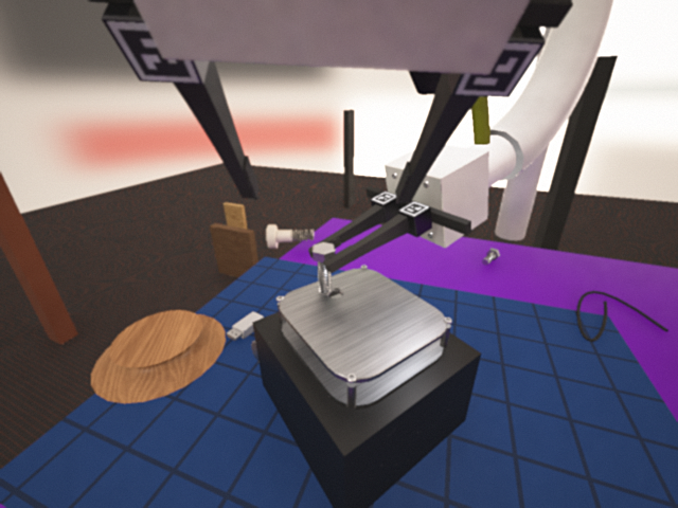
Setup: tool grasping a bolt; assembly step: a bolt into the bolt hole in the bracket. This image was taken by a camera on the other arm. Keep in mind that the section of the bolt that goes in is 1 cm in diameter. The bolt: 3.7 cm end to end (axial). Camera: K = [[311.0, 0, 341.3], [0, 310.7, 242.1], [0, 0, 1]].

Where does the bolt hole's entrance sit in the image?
[335, 292]
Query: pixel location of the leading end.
[325, 291]
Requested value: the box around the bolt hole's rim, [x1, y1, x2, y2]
[328, 289, 341, 296]
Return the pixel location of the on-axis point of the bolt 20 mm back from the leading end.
[324, 268]
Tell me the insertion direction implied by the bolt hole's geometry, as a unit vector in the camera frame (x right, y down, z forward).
[0.01, 0.91, 0.42]
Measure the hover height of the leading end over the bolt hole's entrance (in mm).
2
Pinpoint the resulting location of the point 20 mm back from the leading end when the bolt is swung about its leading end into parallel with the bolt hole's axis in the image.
[324, 267]
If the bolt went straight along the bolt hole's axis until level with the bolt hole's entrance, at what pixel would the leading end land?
[325, 292]
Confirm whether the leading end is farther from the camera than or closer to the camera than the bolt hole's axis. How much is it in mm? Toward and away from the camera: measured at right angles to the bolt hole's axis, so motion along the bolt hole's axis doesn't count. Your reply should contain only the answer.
0 mm
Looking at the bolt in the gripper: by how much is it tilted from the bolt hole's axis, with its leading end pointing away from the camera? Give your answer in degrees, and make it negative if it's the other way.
0
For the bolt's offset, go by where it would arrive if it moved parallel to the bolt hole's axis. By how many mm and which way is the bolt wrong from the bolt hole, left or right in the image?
7 mm left
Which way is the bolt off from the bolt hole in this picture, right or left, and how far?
Left, 7 mm
